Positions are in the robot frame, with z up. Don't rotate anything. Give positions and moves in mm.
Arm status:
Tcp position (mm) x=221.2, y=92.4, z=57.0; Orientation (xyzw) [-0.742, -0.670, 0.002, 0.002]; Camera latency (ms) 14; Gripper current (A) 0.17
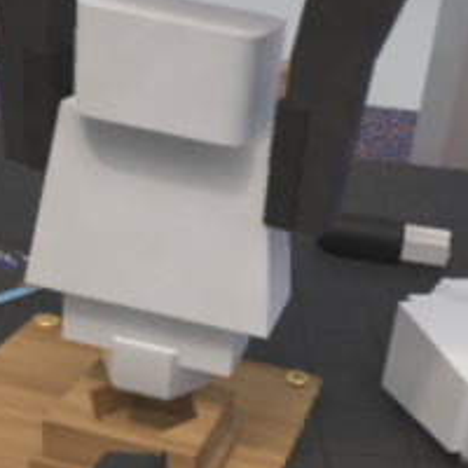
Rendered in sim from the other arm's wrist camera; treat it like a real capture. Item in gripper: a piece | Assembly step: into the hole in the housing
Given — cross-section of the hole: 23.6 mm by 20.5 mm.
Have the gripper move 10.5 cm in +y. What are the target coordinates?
x=221.2, y=197.4, z=57.0
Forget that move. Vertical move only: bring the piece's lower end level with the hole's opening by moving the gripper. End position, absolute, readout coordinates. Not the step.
x=221.2, y=92.4, z=54.0
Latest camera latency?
14 ms
